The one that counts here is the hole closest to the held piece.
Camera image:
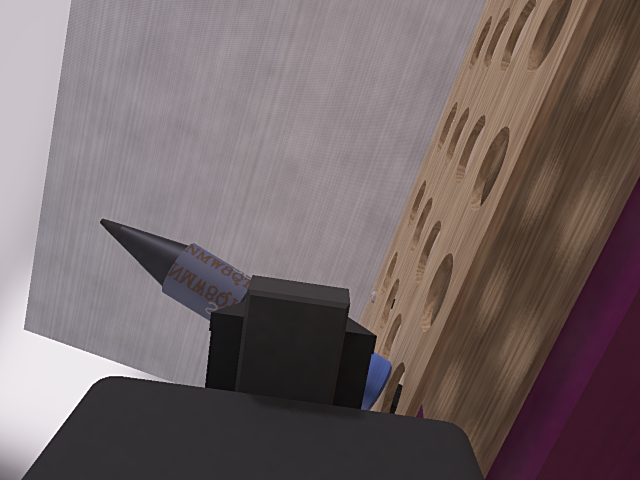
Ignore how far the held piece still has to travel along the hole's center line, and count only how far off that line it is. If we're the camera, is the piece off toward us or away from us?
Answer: away from us
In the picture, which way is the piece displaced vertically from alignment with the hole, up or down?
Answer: Up
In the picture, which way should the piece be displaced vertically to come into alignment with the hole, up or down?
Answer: Down
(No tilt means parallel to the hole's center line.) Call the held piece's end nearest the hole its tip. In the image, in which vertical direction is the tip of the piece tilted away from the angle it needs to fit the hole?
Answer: Down
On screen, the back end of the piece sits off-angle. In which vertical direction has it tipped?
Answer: Up
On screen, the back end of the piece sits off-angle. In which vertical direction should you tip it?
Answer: Down
